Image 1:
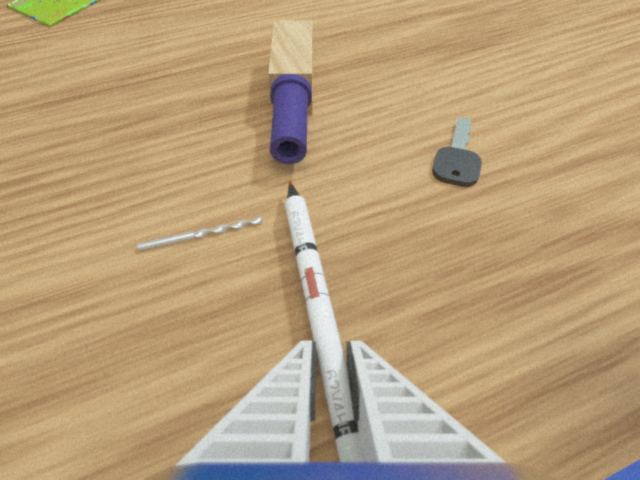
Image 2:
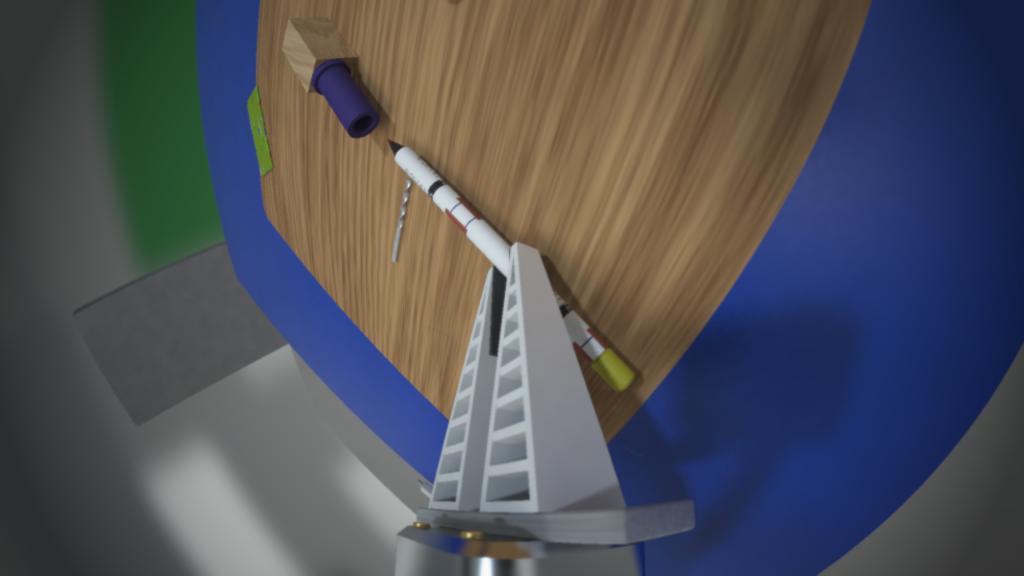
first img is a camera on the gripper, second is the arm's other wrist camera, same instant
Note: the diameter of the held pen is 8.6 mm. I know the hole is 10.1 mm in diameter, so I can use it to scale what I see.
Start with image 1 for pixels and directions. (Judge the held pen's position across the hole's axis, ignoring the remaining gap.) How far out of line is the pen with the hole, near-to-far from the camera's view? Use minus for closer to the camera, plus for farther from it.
+5.8 mm

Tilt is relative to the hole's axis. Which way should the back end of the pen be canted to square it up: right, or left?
It should be canted left.

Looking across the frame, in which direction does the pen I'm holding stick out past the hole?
To the right.

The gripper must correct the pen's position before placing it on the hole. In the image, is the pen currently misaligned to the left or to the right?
To the right

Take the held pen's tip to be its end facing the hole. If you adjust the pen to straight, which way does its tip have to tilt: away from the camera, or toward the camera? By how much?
Toward the camera, 3 degrees

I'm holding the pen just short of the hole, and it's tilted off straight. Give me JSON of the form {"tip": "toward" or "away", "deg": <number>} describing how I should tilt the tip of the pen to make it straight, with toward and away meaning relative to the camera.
{"tip": "toward", "deg": 3}
